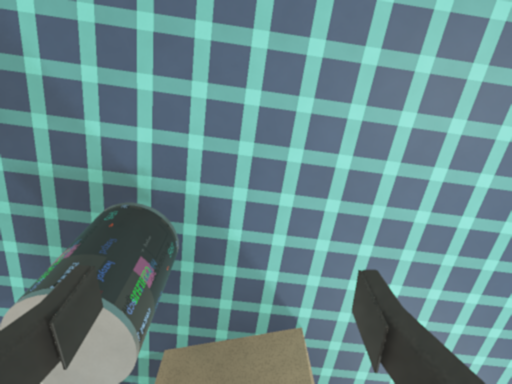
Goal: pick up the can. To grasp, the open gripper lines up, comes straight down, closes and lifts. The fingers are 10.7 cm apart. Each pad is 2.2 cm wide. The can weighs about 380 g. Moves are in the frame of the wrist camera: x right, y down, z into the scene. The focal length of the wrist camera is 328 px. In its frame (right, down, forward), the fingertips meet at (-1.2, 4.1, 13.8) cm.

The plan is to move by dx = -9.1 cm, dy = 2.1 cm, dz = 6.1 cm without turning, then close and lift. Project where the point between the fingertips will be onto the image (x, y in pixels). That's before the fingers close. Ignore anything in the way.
(86, 293)

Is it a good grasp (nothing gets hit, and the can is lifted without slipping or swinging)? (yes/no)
yes

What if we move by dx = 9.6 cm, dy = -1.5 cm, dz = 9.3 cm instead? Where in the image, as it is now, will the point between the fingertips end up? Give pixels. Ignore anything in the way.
(375, 227)

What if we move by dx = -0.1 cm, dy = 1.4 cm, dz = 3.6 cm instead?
(230, 294)

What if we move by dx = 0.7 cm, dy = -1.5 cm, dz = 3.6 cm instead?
(247, 240)

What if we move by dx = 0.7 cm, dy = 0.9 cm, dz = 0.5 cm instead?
(244, 305)

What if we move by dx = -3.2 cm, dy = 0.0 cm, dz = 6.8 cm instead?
(186, 256)

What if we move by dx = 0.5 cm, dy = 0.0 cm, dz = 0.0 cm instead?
(239, 288)

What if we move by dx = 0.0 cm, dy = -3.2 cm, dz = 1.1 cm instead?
(229, 210)

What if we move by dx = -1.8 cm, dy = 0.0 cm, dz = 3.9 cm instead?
(201, 267)
